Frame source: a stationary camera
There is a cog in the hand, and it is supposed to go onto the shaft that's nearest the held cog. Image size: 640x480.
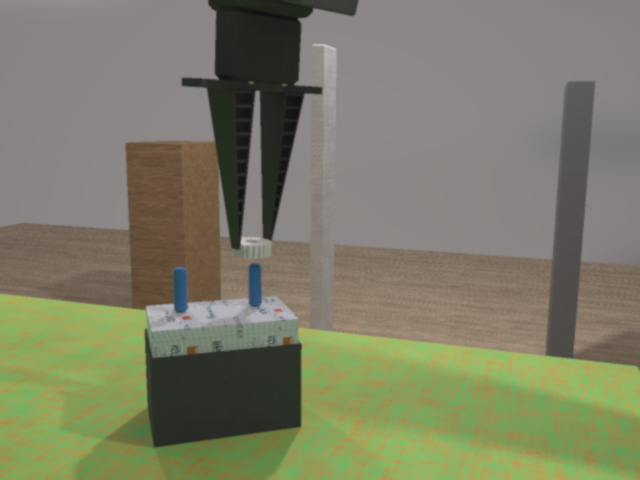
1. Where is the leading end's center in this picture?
[251, 253]

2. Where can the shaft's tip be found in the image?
[254, 263]

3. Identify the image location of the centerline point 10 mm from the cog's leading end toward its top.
[251, 241]

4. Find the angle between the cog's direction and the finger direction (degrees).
0°

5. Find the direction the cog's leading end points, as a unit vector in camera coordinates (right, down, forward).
[-0.06, 0.97, 0.22]

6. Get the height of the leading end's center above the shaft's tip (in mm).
8.4 mm

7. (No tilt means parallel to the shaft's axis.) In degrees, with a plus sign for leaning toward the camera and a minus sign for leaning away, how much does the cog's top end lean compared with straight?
+3°

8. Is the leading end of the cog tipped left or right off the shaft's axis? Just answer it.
Left

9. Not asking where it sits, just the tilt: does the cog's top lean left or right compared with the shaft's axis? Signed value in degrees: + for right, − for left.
3

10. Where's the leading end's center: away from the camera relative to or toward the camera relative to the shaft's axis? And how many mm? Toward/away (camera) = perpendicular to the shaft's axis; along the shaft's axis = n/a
Hard to tell from this view: somewhere between 14.0 mm toward and 2.0 mm away. I'd look again from closer, or from another side.

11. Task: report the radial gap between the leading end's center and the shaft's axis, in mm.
3.5 mm
